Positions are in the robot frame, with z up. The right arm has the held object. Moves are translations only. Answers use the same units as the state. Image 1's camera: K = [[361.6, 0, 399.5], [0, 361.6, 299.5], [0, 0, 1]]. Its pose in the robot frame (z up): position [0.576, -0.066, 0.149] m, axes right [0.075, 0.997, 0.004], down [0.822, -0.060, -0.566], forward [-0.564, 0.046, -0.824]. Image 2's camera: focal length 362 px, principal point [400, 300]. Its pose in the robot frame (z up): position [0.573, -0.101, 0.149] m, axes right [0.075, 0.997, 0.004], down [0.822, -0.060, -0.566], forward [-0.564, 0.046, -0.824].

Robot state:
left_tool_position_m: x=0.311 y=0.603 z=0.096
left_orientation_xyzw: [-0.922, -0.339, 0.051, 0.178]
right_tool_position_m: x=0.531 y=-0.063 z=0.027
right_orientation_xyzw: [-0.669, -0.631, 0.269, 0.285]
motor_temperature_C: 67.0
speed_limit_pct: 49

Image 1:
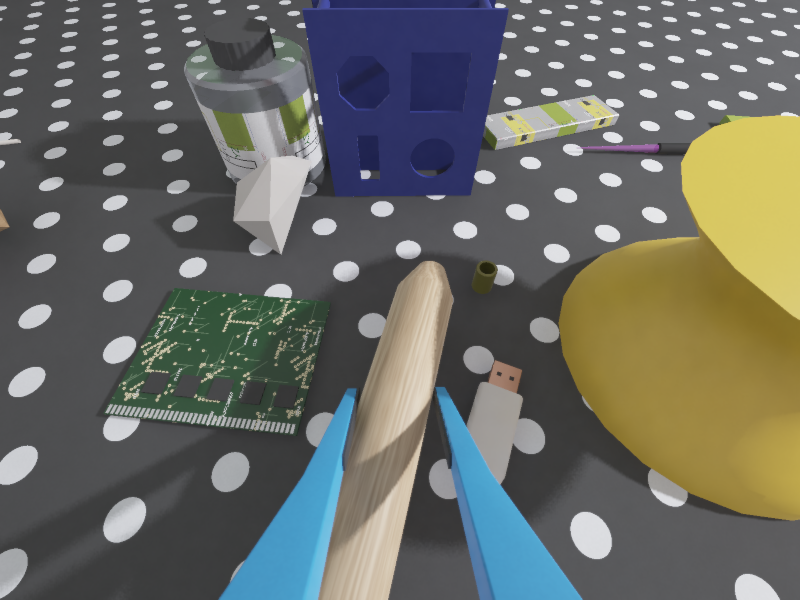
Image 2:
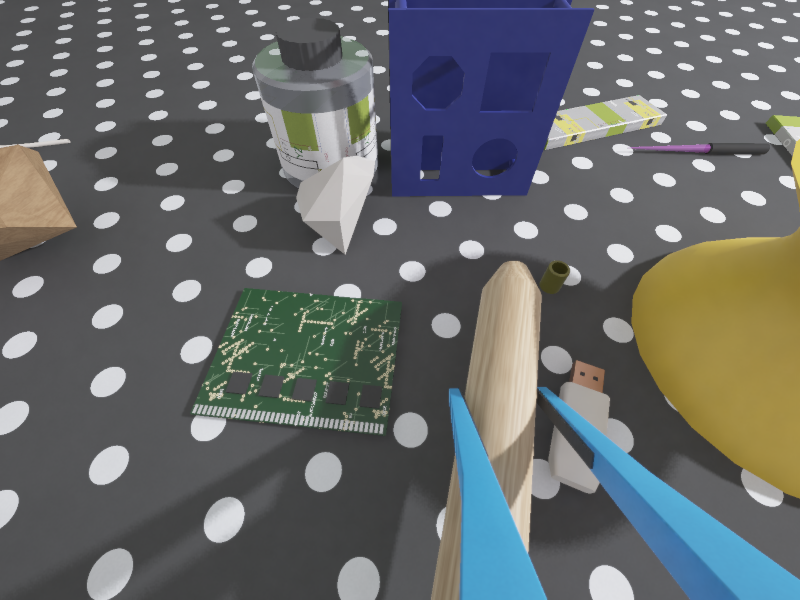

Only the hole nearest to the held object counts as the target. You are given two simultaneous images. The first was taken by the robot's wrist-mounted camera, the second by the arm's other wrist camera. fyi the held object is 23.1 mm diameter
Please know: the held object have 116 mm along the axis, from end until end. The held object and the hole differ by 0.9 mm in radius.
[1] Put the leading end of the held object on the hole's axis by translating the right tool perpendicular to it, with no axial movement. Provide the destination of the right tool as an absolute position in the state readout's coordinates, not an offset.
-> x=0.531 y=-0.057 z=0.024
